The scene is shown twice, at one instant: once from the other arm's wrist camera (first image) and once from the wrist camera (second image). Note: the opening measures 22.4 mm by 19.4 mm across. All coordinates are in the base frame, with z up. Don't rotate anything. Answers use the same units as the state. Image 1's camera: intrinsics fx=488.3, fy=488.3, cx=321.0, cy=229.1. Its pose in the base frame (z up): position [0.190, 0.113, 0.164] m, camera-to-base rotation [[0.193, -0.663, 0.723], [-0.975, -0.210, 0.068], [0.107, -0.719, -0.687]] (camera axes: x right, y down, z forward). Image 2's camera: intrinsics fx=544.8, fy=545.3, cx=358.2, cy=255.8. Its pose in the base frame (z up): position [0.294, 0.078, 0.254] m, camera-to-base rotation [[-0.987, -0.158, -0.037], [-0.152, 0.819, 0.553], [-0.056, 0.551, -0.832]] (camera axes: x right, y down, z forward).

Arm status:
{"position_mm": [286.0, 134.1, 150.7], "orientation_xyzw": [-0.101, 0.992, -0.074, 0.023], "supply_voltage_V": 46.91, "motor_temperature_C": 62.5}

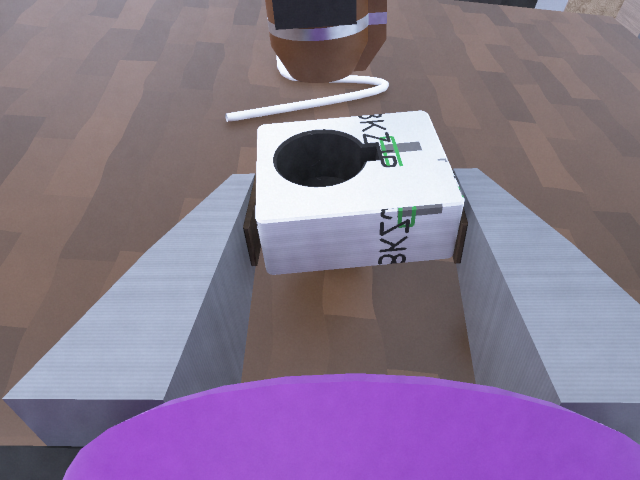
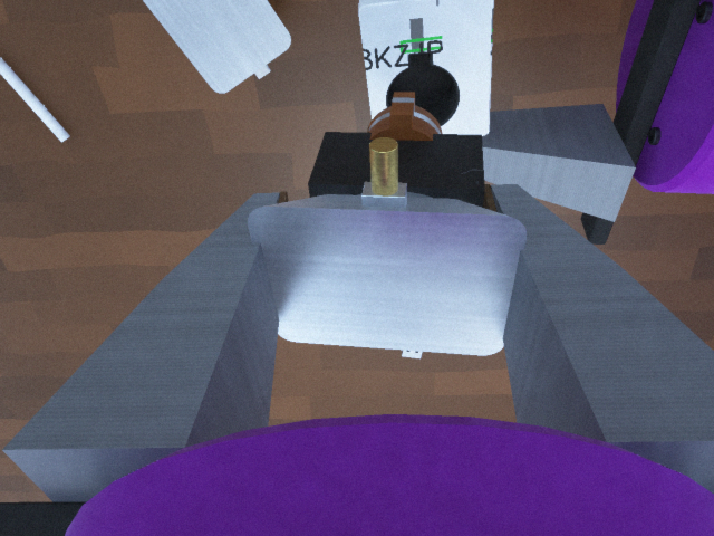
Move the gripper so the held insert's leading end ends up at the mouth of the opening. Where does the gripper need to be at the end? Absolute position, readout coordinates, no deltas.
[281.5, 131.7, 133.3]
